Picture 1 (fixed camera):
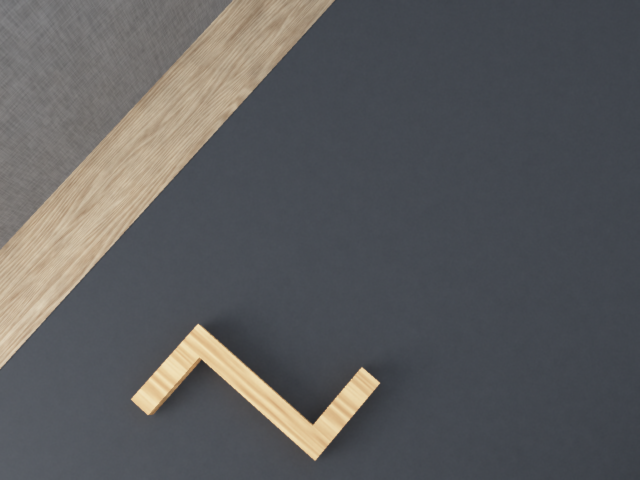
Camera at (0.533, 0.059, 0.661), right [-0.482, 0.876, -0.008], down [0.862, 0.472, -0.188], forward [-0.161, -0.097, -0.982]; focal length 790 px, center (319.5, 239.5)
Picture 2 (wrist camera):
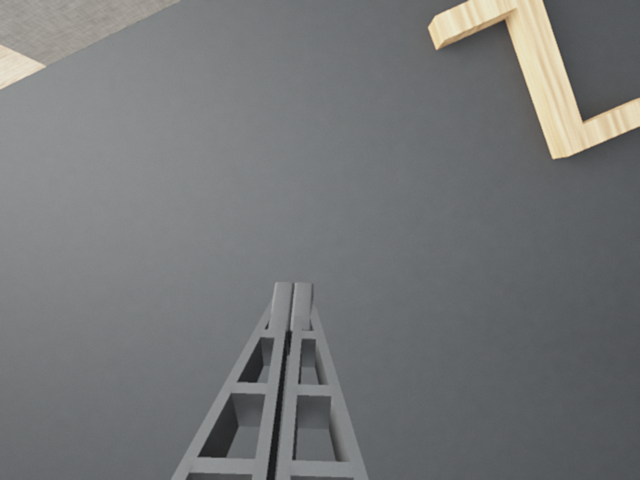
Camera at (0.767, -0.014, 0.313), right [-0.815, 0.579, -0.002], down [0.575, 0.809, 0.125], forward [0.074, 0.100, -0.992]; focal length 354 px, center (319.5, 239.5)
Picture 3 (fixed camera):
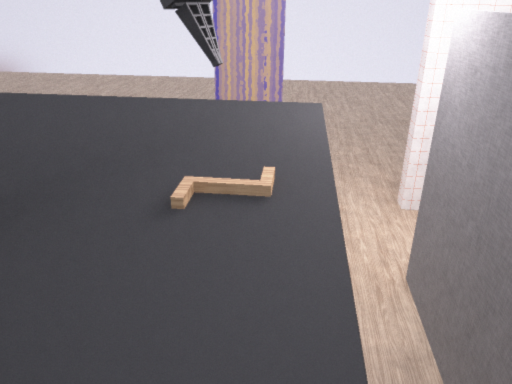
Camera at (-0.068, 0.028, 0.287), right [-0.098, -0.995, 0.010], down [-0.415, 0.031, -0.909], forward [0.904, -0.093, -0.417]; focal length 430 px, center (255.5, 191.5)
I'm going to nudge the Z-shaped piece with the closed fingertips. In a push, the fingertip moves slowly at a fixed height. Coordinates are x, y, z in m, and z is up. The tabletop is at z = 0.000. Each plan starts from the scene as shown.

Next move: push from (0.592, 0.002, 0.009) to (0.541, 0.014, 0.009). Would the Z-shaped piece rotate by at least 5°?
No

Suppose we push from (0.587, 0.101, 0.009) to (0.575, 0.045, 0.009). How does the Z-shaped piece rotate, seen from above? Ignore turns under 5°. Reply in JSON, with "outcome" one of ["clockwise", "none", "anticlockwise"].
{"outcome": "none"}

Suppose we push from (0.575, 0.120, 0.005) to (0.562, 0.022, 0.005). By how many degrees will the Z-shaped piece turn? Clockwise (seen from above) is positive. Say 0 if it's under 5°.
0

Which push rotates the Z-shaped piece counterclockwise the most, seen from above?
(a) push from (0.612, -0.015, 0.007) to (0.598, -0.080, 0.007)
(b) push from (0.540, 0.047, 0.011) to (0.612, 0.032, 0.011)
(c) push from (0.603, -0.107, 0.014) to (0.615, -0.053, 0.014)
(c)
